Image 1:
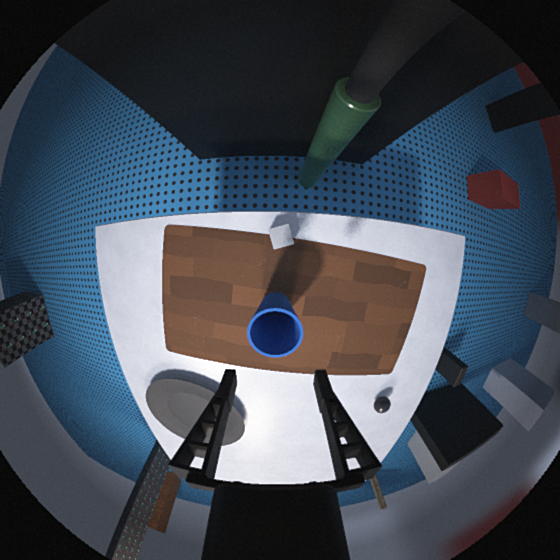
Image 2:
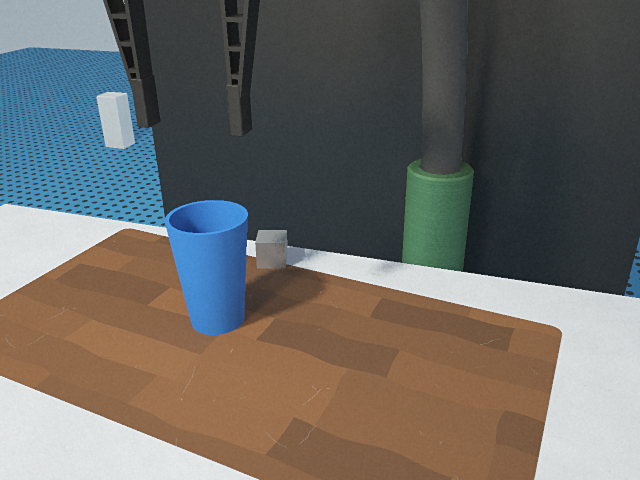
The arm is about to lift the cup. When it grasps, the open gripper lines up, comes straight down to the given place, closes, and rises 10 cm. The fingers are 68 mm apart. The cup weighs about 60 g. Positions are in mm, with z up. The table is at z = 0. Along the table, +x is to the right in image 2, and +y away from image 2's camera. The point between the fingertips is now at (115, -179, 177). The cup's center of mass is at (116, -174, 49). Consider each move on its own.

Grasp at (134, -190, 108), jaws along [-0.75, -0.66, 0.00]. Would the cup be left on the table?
Yes.

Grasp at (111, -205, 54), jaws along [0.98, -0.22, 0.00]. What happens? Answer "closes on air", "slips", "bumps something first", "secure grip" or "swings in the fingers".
slips

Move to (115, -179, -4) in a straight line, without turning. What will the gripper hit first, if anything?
The cup

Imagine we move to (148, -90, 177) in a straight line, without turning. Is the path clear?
Yes.

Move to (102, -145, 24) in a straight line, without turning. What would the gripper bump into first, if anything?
The cup
